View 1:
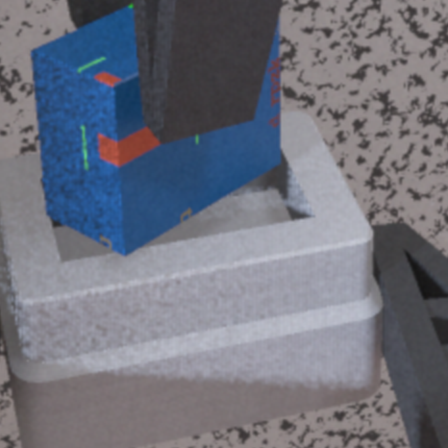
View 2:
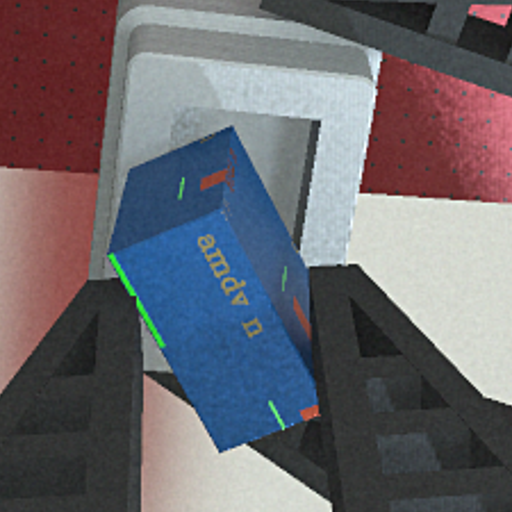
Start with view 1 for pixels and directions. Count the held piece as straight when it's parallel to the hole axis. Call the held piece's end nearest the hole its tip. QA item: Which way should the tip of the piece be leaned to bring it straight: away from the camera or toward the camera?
The tip should be leaned 5° away from the camera.
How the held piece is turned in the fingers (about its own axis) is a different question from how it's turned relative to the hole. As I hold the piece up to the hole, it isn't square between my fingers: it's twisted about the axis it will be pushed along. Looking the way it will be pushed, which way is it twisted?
Counterclockwise
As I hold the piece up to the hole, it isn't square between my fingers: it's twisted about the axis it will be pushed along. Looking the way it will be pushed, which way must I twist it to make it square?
Clockwise
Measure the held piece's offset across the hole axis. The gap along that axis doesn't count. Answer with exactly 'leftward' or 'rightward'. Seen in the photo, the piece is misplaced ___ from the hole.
leftward
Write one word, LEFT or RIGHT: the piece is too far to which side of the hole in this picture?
LEFT
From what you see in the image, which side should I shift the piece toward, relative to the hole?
The right
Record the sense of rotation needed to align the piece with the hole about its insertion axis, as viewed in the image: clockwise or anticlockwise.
clockwise
